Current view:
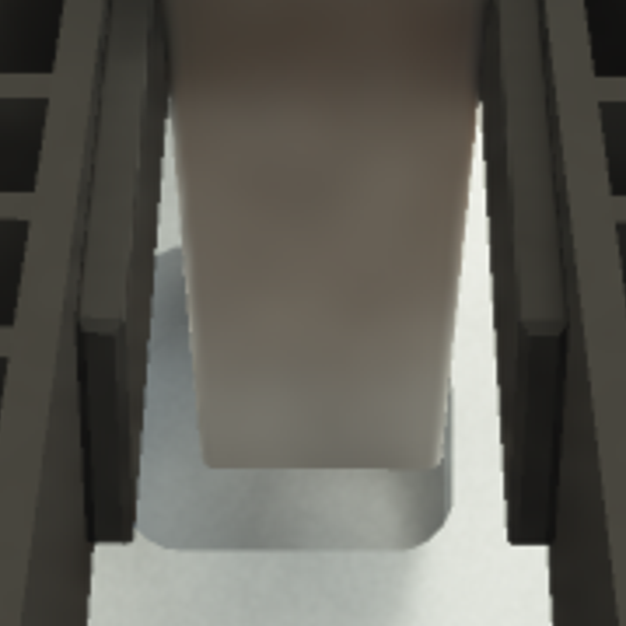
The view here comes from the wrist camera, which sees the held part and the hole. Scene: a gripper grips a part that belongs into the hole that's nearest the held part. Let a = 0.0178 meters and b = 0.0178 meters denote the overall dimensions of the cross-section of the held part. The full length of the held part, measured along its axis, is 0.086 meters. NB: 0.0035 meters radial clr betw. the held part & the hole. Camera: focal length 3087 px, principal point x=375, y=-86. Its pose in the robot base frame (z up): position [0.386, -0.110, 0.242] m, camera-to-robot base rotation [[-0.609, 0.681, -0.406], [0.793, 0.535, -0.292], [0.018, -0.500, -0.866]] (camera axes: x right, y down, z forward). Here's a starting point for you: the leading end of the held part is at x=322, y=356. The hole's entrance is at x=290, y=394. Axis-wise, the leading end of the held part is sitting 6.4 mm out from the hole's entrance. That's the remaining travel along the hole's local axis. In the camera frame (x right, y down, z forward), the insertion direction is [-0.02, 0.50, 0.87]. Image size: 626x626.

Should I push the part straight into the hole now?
Yes. It's lined up and straight, so push it straight in.
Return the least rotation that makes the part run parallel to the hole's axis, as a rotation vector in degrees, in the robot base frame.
[0, 0, 0]
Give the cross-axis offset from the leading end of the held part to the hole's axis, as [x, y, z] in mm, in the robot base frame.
[1.9, -1.6, 0.0]
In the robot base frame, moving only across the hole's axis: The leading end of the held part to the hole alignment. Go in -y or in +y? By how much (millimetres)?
1.6 mm -y
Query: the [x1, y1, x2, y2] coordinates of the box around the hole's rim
[121, 244, 454, 551]
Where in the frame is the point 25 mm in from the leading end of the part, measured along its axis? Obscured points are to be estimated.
x=323, y=218
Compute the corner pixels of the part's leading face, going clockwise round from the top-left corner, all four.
x=206, y=246, x=439, y=247, x=442, y=470, x=200, y=468
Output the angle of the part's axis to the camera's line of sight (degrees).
22
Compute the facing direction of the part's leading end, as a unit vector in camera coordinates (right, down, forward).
[-0.02, 0.50, 0.87]
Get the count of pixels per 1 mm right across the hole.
13.0
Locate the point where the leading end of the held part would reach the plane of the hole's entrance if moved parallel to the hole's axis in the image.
x=321, y=387
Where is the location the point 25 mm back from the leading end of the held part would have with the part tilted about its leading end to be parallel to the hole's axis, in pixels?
x=323, y=218
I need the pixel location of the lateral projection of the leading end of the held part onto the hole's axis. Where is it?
x=289, y=362
